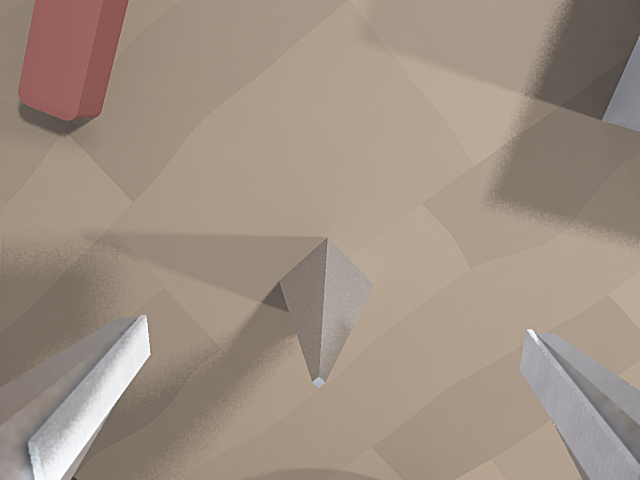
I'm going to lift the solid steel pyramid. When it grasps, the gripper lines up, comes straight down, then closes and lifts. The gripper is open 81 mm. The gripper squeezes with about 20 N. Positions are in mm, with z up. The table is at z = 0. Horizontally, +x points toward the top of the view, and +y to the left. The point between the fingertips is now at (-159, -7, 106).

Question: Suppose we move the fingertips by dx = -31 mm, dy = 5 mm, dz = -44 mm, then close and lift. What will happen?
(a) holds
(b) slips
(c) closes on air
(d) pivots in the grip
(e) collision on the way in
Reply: a

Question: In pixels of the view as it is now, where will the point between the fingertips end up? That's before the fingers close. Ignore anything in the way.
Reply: (320, 359)

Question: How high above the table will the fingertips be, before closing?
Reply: 62 mm
